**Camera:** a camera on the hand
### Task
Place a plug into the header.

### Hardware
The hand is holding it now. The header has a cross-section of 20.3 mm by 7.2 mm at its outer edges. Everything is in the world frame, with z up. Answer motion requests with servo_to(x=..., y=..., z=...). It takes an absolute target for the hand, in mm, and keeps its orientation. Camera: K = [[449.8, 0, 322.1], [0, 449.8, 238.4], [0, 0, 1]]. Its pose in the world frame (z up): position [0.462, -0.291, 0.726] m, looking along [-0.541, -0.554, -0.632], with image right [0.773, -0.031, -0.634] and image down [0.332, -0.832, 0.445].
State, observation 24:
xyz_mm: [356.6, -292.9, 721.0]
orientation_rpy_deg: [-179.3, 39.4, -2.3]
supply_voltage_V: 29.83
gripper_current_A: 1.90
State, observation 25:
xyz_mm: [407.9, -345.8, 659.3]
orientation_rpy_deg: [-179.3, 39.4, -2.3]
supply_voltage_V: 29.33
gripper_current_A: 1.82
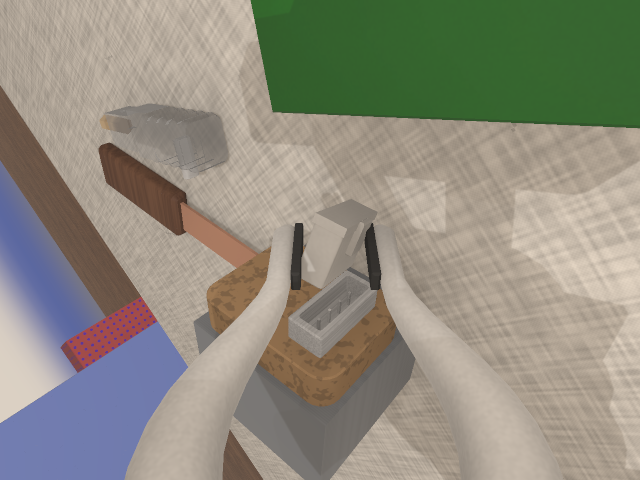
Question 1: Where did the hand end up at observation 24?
[356.6, -292.9, 721.0]
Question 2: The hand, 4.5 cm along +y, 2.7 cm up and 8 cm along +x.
servo_to(x=487.9, y=-300.8, z=686.3)
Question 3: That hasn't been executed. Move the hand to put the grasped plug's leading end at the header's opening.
servo_to(x=406.5, y=-359.4, z=654.3)
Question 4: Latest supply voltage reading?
29.33 V
